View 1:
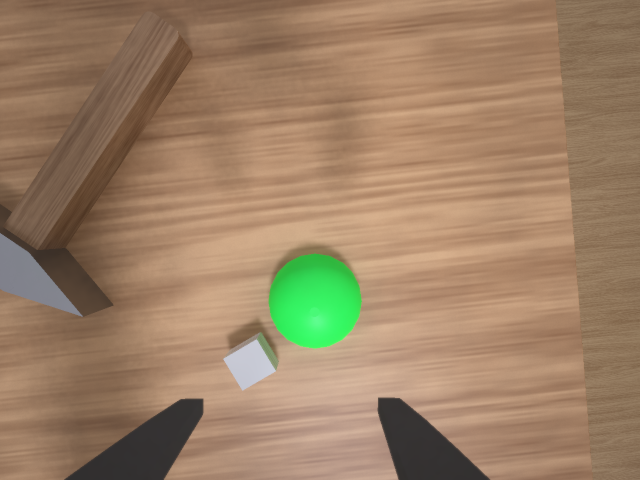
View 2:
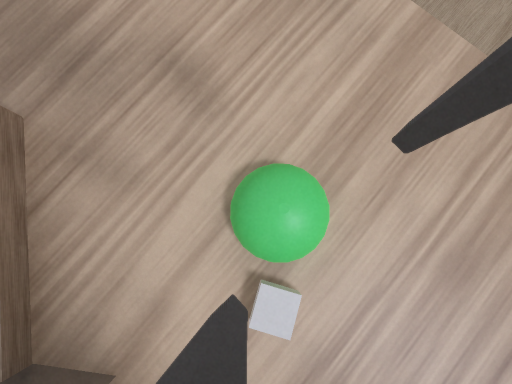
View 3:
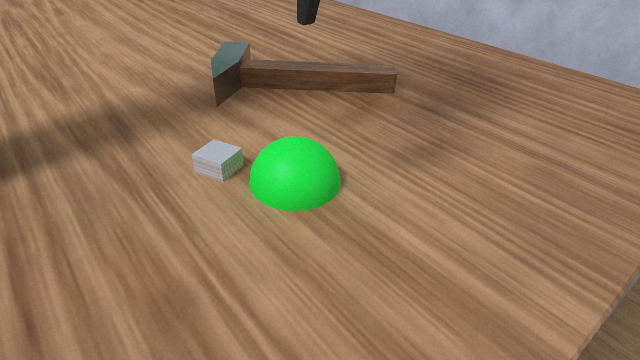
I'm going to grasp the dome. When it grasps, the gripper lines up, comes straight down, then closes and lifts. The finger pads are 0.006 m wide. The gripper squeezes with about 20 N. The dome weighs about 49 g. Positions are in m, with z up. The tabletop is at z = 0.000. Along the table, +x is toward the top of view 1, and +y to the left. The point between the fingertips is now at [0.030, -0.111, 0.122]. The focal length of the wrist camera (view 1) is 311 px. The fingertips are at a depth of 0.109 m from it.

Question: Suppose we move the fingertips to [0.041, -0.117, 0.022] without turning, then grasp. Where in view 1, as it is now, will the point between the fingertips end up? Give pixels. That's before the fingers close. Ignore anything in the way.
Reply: [312, 303]

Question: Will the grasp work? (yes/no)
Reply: no

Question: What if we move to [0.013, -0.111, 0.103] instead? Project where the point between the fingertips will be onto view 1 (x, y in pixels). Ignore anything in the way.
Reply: [294, 418]

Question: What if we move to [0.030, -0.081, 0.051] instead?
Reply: [248, 335]

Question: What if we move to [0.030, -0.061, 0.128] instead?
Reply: [135, 416]

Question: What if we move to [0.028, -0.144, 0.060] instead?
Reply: [360, 344]

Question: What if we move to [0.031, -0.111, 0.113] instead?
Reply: [292, 388]

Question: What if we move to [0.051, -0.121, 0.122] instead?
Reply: [317, 345]

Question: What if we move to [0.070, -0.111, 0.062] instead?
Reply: [300, 269]
